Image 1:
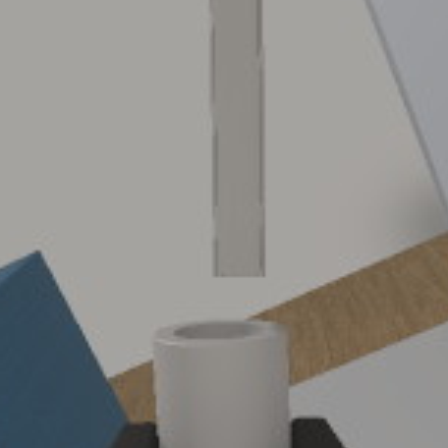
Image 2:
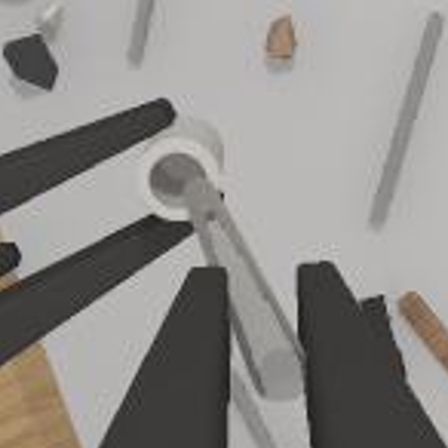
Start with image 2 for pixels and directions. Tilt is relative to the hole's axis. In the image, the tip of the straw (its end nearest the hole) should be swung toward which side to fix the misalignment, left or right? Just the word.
right

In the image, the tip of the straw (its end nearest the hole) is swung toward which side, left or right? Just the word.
left

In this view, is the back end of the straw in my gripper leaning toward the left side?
No

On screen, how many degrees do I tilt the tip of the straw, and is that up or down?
2°, up

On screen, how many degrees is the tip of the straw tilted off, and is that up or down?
2°, down

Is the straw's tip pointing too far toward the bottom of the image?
Yes

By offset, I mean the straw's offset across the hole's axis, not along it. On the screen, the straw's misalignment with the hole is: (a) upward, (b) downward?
(b) downward

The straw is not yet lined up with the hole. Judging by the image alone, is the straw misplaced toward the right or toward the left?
Toward the right

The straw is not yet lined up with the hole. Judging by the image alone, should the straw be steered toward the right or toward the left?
Toward the left

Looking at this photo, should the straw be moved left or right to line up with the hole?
It should be moved left.
